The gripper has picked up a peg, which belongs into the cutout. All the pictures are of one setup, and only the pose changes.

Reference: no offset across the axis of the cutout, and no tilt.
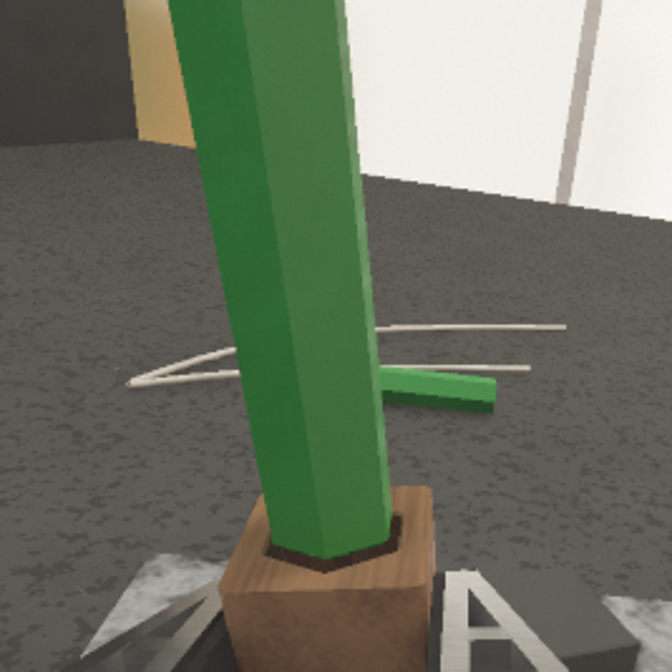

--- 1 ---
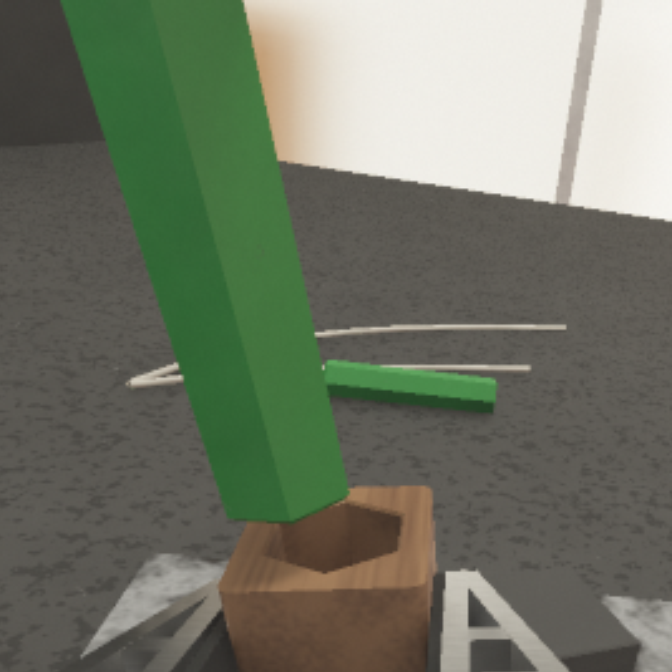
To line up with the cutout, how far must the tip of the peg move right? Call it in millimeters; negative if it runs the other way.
5.4
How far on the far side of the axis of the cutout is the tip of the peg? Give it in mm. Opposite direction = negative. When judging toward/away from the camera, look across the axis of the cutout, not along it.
-1.8
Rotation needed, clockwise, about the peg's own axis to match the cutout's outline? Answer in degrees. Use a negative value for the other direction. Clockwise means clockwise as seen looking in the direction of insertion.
12
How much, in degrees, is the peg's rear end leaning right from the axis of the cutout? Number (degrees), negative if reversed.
-5

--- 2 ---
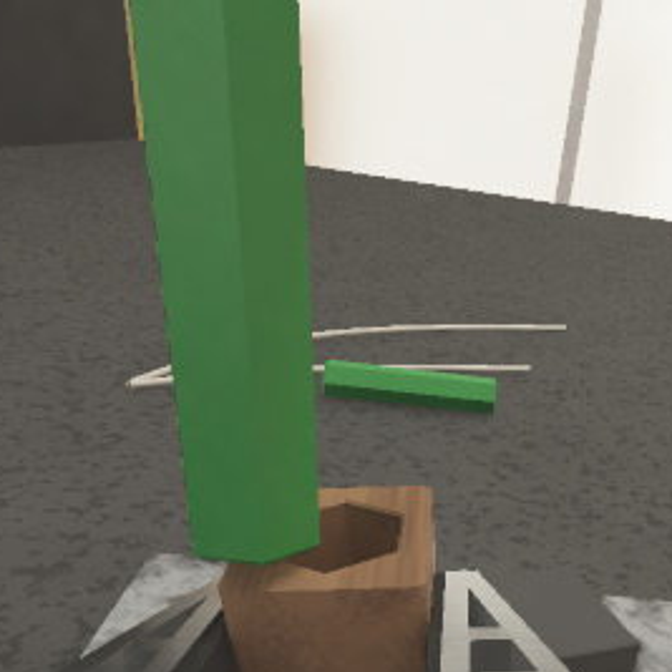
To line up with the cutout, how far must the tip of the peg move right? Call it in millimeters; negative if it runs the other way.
11.0
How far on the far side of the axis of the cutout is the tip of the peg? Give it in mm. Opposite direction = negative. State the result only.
-3.8
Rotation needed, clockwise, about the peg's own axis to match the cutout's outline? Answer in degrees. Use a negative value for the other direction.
20
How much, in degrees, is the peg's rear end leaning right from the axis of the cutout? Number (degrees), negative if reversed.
6

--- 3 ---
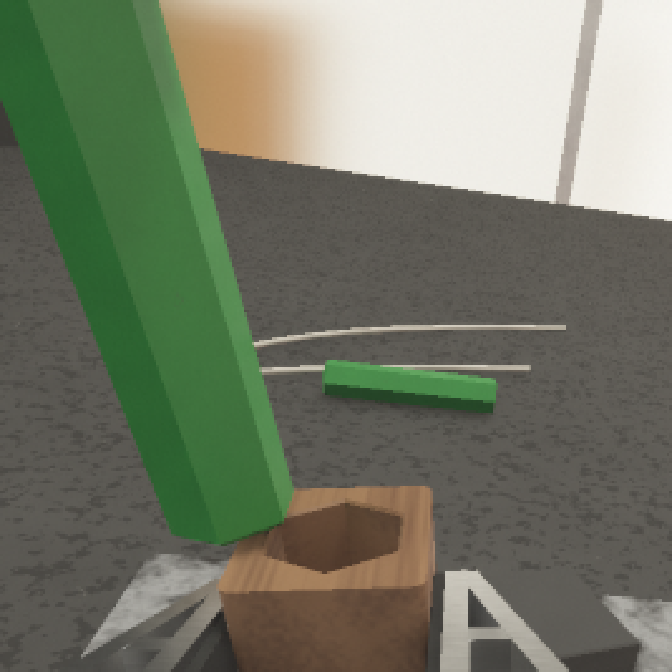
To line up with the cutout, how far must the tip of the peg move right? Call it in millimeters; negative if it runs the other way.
13.2
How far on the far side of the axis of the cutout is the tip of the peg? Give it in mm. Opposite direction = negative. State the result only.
5.5
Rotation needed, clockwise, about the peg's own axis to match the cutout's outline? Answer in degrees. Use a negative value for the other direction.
1
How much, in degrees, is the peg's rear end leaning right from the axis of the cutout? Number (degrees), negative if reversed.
-5

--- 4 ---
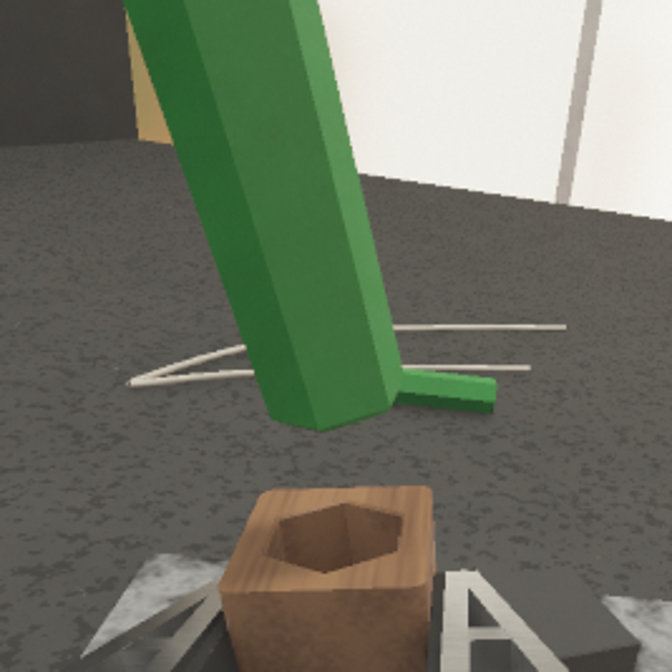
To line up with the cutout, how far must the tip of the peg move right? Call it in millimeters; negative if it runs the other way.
-3.0
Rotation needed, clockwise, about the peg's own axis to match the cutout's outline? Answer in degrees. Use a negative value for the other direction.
-9
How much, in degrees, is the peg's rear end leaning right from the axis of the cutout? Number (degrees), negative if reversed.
-9

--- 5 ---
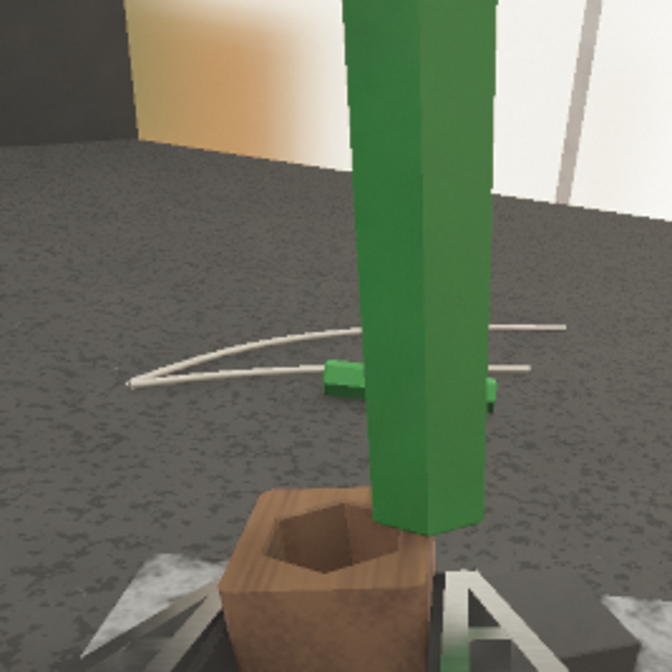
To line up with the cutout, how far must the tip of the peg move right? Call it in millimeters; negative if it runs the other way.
-13.8
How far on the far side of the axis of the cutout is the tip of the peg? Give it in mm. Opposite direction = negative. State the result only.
3.2
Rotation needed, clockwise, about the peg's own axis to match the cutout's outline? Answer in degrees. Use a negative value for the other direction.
1
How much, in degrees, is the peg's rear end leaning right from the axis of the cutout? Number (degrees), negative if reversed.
2
